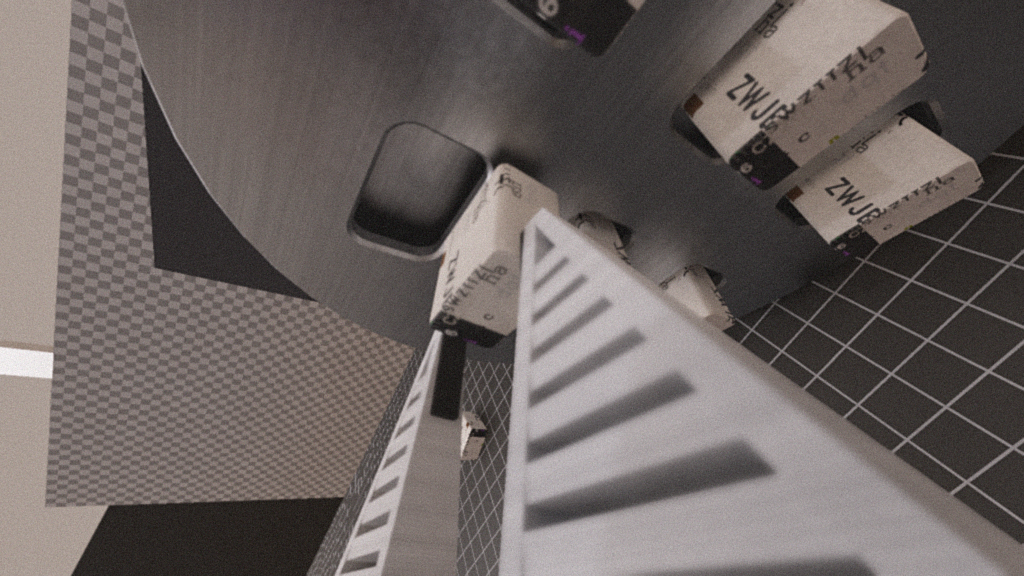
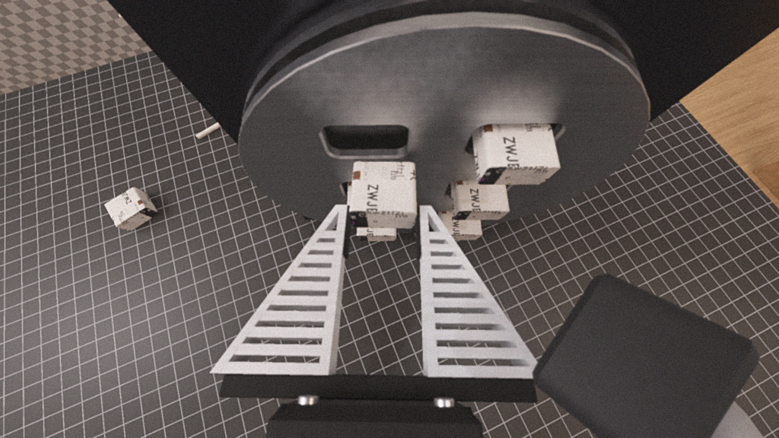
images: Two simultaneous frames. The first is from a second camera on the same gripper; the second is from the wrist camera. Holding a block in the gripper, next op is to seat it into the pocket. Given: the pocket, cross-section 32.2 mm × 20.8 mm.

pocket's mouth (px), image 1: (417,203)
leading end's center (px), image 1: (498,220)
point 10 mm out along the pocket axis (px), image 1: (416,236)
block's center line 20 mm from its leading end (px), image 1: (494,290)
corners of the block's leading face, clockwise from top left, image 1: (502,159), (561,195), (495,267), (443,243)
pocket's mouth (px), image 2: (366,143)
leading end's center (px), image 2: (384,171)
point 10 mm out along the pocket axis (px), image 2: (366,166)
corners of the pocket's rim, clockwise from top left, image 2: (318,127), (410,126), (407,157), (330,158)
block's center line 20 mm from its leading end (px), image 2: (383,212)
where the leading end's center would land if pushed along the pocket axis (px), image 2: (384,164)
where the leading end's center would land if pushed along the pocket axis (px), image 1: (496,209)
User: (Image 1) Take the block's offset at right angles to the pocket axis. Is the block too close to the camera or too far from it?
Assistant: Too far
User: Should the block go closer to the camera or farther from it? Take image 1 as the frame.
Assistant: Closer
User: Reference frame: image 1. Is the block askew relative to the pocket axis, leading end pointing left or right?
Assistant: right
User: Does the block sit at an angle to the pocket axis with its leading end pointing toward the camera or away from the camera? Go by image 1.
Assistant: away
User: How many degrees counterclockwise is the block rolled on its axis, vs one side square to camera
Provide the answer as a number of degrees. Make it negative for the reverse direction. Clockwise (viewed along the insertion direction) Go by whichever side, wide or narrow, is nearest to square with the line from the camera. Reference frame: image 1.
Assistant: -29.2
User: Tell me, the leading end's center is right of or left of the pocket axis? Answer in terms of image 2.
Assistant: right
